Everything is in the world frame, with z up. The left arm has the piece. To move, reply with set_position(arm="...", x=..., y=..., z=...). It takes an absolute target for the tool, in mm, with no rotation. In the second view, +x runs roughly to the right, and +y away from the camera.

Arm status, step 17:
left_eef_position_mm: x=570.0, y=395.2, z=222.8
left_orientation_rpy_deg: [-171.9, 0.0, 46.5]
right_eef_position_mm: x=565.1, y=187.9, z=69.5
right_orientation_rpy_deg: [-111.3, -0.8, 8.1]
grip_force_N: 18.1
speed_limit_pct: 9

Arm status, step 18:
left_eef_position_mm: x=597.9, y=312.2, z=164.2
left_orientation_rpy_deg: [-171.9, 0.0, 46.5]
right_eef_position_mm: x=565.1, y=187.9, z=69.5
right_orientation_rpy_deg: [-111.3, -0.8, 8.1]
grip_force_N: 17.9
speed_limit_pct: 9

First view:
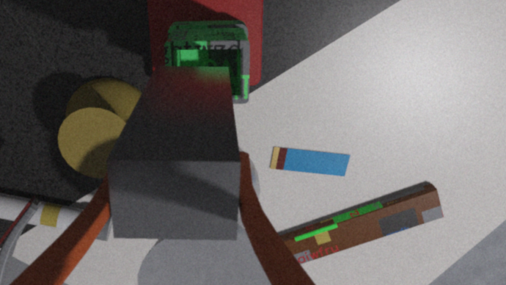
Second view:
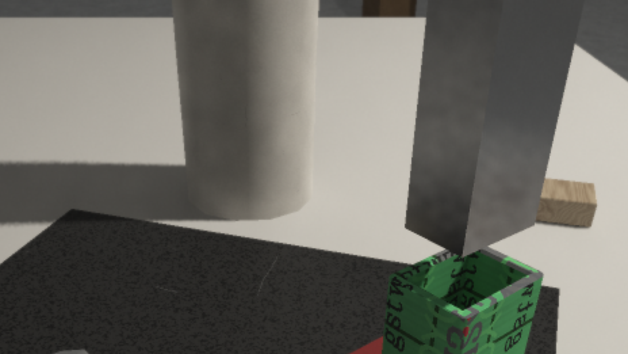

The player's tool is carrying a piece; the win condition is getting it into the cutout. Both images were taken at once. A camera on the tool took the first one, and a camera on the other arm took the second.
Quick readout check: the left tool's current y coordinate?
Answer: 312.2
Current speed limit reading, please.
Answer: 9%
